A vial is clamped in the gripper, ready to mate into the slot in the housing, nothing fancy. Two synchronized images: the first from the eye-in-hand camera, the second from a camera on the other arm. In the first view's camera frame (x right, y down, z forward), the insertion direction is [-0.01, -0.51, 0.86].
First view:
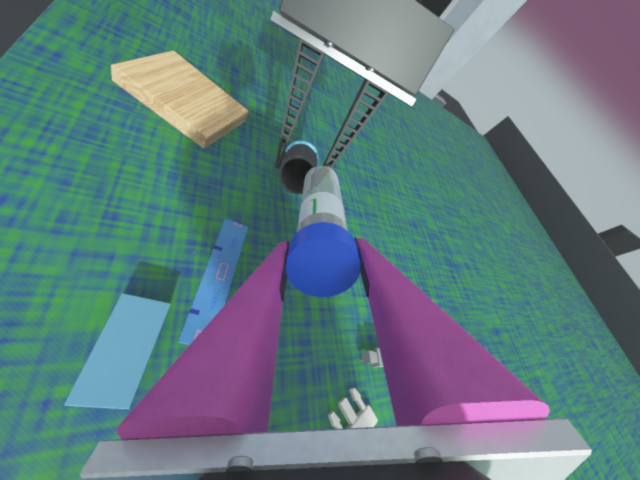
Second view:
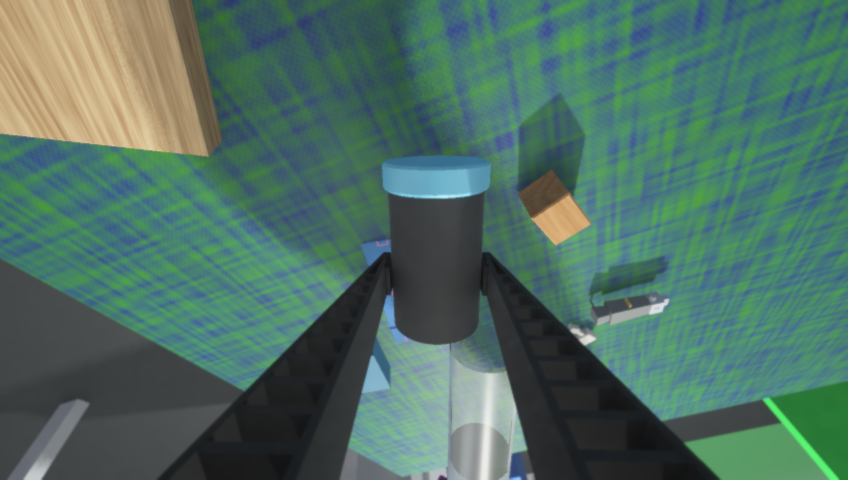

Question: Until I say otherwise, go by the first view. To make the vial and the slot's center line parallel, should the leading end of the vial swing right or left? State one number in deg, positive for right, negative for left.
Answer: -1
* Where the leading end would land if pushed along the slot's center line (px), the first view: x=321, y=179
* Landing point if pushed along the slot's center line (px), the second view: x=486, y=327
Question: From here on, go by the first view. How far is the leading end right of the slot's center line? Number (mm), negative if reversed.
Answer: 20
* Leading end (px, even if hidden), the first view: x=321, y=182
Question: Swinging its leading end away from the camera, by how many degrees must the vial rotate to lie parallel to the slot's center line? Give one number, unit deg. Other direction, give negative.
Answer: 1
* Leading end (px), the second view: x=485, y=344
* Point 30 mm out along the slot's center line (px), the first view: x=295, y=187
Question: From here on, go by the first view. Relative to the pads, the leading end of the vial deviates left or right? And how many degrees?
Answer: Right, 1°
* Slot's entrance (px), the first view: x=298, y=175
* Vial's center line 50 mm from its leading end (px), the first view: x=321, y=207
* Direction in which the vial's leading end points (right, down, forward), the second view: [-0.01, -0.94, -0.35]
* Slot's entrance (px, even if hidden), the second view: x=436, y=318
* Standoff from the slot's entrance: 8 mm
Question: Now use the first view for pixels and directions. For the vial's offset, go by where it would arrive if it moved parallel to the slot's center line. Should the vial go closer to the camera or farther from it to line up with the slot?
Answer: Closer
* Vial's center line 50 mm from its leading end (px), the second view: x=479, y=437
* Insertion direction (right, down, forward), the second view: [-0.01, -0.95, -0.32]
